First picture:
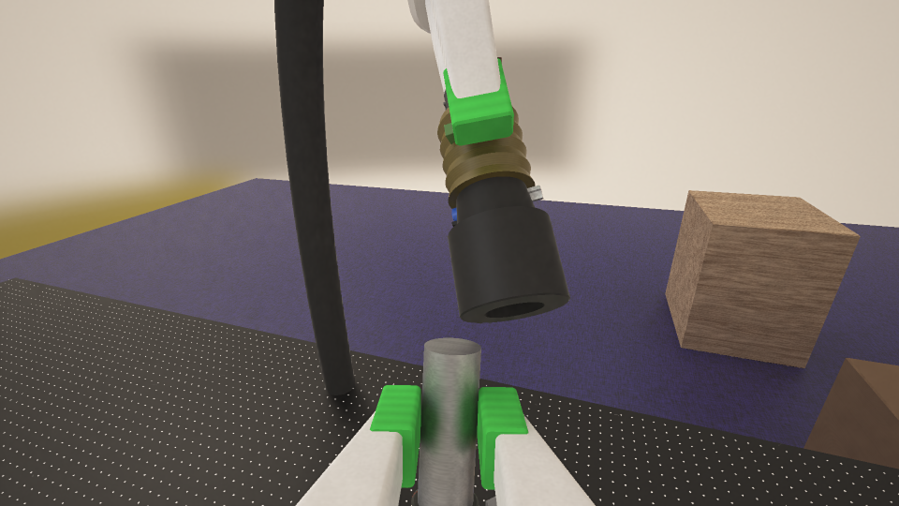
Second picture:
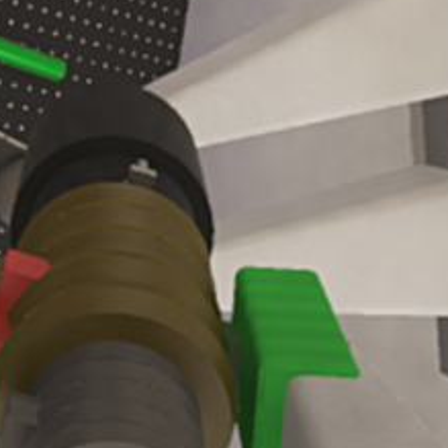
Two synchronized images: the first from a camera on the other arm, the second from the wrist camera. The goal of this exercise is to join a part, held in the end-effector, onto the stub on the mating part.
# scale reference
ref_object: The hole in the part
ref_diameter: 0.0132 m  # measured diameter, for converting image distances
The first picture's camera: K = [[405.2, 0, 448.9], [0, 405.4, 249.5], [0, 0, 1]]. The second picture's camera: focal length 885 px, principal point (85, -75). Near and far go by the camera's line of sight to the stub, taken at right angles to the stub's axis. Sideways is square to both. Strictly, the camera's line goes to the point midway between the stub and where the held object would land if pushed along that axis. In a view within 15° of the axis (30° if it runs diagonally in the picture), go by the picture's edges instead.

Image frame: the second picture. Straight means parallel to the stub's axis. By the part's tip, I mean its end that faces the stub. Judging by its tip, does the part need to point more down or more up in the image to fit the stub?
down

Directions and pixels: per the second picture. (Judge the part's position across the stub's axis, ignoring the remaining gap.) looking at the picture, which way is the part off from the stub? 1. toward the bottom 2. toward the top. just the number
2

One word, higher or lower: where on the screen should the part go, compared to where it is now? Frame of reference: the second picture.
lower

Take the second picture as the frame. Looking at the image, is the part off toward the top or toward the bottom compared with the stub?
It's off toward the top of the image.

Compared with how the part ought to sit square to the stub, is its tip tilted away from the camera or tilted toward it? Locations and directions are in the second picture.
Away from the camera

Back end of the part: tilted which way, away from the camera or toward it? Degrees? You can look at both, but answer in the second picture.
Toward the camera, 14.3°

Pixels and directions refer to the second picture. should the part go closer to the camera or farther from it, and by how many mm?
farther from the camera, 8.3 mm

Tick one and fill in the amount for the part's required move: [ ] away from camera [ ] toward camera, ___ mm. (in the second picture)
Away from camera, 8.3 mm

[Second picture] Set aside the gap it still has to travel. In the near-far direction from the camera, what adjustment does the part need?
Move it farther from the camera.
